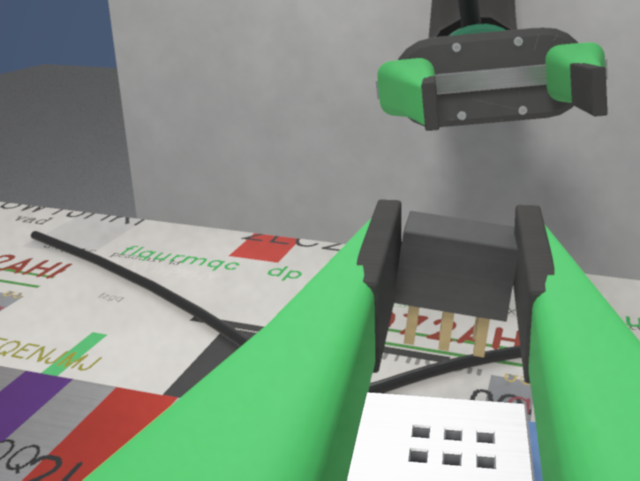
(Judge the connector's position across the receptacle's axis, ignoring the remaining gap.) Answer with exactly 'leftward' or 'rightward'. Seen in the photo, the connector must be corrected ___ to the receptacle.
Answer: rightward

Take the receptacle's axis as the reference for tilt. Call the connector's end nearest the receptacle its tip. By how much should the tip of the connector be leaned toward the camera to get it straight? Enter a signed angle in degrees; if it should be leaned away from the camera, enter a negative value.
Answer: -8°

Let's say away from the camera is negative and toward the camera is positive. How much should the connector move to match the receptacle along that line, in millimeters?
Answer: +3 mm

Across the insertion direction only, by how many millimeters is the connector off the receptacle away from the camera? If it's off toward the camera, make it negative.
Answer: +3 mm

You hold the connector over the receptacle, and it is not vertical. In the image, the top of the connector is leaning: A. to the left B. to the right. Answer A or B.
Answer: B

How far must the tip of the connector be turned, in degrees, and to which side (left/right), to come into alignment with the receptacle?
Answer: 7 degrees, right

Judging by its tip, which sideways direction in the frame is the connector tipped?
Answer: Left
